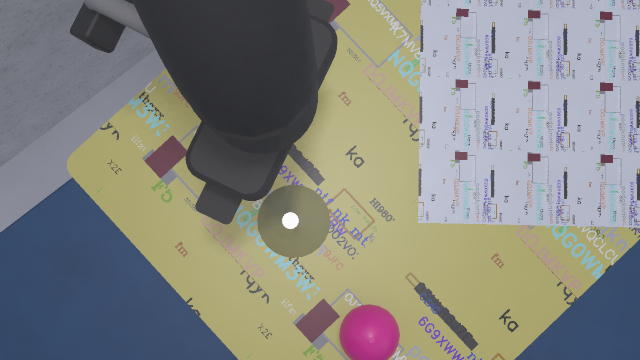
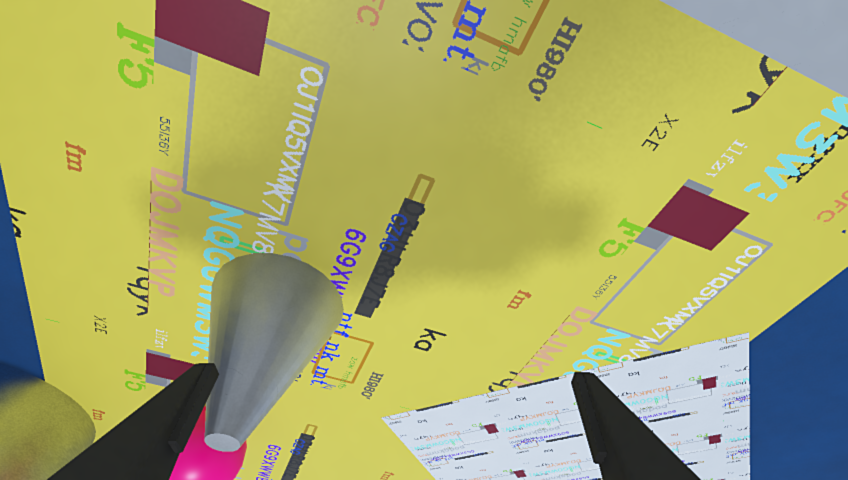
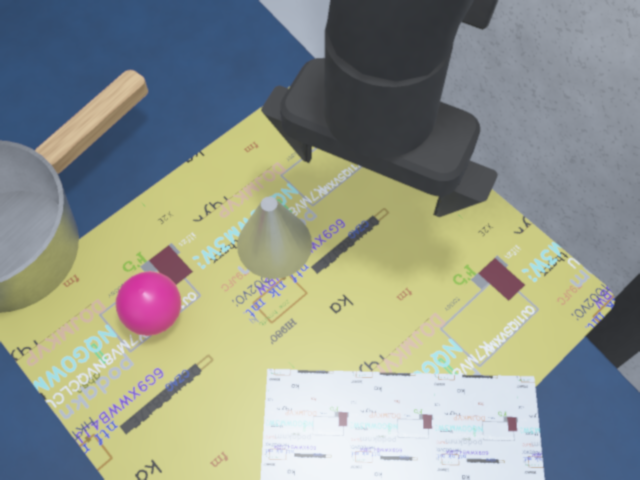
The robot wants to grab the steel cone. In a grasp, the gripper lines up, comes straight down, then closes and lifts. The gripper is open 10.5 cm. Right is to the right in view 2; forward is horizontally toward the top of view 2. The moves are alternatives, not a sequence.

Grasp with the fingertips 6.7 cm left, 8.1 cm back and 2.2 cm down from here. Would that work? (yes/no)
no

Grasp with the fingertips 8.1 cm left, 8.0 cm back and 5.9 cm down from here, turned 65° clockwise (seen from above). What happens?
A finger catches its edge, and pushes it aside.

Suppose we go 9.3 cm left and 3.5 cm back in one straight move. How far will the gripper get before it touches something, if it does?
All the way

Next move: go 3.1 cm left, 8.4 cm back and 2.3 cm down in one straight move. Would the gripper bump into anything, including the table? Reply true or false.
true

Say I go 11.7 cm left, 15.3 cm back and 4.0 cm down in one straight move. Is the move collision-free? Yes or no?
Yes
